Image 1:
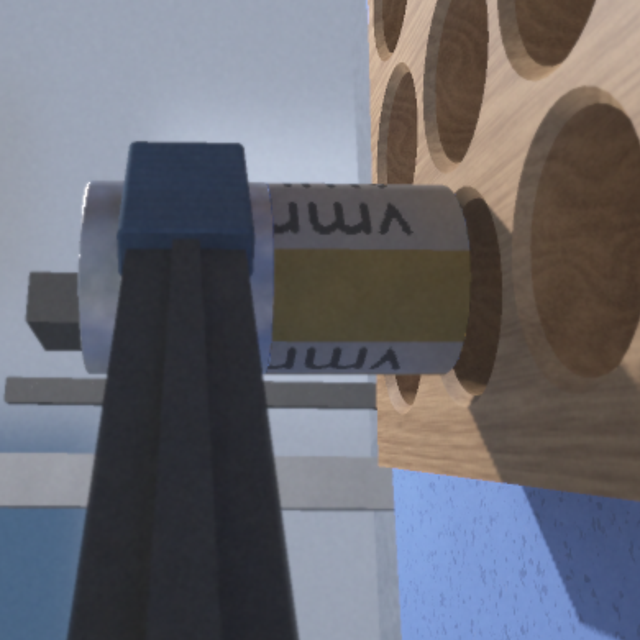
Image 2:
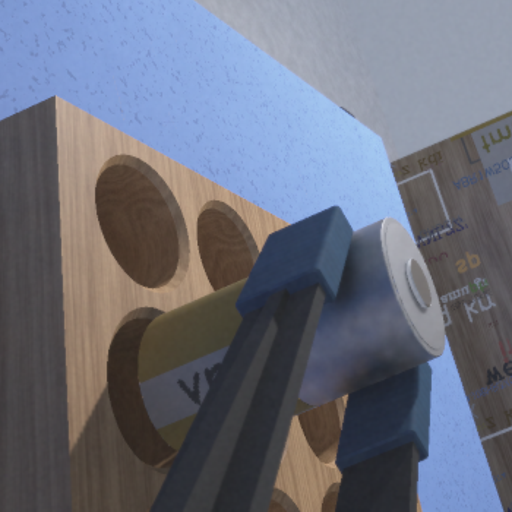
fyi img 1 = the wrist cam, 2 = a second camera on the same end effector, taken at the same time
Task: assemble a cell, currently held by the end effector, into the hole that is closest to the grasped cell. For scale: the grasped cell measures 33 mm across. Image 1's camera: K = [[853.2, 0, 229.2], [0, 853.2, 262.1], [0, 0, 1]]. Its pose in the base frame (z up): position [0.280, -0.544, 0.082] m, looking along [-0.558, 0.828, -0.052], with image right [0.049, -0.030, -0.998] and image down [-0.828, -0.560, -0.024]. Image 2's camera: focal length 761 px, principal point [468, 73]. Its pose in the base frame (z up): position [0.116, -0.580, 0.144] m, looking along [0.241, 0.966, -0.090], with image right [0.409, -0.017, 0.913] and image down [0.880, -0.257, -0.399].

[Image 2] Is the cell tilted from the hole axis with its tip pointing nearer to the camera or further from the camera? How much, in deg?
Further, 1°
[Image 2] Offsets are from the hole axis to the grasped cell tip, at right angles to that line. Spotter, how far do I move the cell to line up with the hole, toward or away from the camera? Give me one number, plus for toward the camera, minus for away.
+3 mm
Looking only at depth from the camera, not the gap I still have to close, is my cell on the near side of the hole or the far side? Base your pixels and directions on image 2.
It's on the far side.
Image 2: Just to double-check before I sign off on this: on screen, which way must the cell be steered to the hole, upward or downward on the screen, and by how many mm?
Upward, 1 mm
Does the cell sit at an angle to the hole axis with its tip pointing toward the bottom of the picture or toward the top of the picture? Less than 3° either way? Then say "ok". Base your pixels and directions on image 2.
ok
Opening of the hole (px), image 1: [461, 296]
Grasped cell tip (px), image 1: [441, 279]
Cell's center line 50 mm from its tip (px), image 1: [154, 277]
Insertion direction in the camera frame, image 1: [1.00, 0.02, 0.05]
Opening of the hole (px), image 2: [162, 386]
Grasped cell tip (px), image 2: [182, 382]
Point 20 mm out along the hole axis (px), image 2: [238, 355]
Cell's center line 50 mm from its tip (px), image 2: [372, 302]
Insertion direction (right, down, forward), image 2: [-0.91, 0.40, 0.09]
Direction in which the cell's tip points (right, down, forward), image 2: [-0.91, 0.41, 0.10]
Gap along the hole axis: 3 mm
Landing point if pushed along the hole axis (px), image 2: [170, 387]
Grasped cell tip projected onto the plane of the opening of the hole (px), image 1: [460, 280]
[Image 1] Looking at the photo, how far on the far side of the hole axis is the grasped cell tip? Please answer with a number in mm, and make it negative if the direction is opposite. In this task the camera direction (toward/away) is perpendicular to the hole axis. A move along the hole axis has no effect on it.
1
